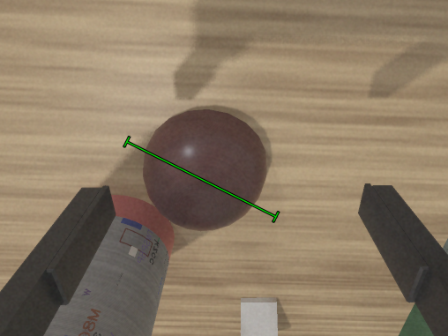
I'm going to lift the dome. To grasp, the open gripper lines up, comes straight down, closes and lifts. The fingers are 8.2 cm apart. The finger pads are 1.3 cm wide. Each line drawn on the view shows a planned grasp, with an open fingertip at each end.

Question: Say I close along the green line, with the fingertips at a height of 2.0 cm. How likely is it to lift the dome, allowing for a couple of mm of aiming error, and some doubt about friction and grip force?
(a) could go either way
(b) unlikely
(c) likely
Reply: b
